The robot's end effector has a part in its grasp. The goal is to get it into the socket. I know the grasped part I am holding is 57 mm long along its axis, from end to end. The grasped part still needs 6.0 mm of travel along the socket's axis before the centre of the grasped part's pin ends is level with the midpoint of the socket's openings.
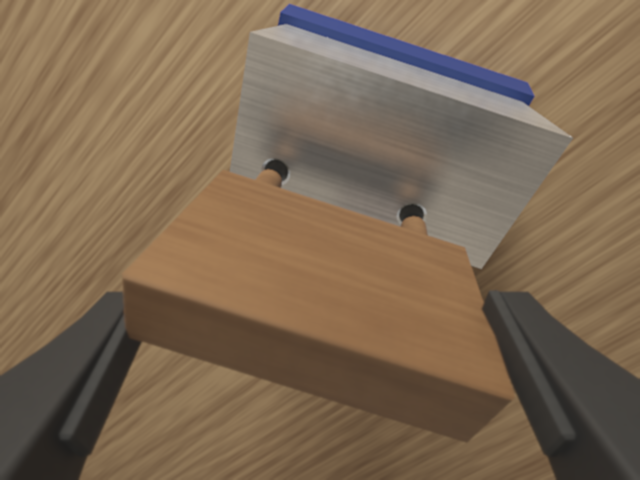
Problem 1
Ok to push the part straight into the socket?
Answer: Yes. It's lined up and straight, so slide it straight in.
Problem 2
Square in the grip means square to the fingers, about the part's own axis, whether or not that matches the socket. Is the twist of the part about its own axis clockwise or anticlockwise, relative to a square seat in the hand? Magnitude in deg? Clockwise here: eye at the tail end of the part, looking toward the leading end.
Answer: clockwise, 15°
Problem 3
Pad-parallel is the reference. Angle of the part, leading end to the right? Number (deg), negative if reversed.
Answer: 9
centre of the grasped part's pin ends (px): (342, 203)
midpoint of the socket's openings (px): (343, 194)
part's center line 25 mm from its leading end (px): (331, 253)
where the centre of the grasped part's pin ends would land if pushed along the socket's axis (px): (343, 194)
